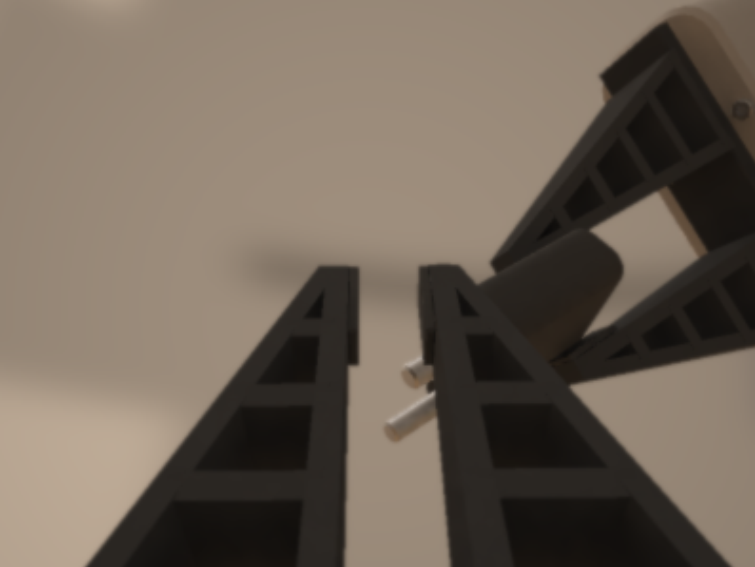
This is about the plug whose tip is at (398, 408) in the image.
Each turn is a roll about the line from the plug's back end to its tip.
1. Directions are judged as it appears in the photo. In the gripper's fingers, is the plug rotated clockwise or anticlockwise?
anticlockwise
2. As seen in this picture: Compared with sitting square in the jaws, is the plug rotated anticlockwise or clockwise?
anticlockwise
